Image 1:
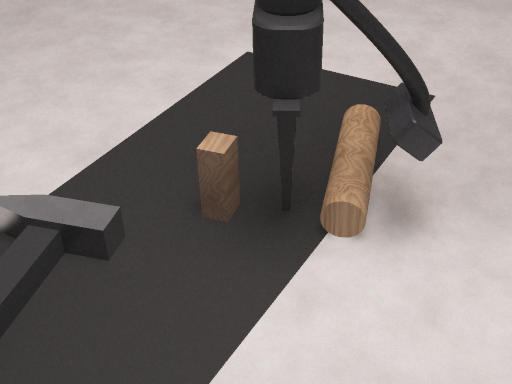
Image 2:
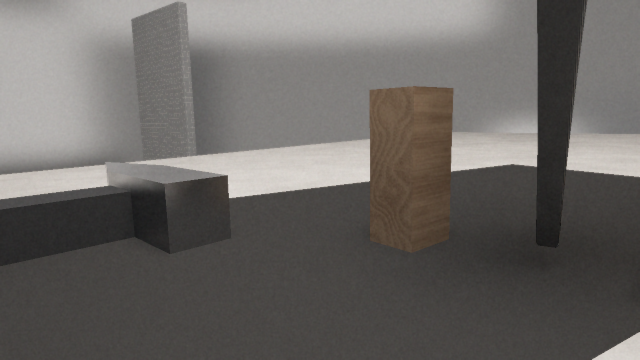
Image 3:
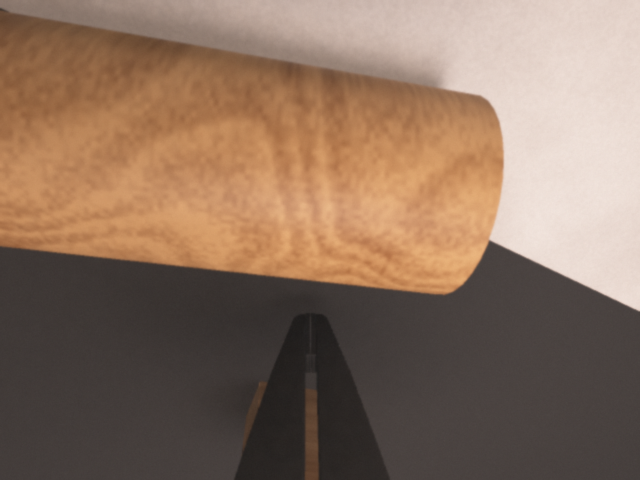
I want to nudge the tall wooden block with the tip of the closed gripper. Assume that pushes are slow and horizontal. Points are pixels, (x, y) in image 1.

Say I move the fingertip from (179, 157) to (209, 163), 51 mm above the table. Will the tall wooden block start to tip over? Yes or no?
Yes
